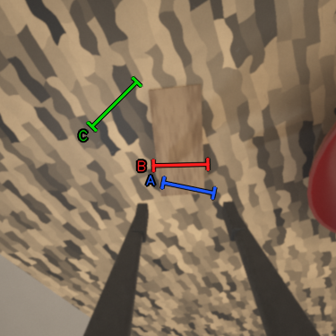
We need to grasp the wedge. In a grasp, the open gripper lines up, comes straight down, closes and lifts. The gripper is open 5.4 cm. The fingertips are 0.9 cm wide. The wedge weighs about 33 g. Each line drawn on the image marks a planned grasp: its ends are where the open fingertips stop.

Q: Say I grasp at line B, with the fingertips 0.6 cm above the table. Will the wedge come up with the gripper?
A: Yes
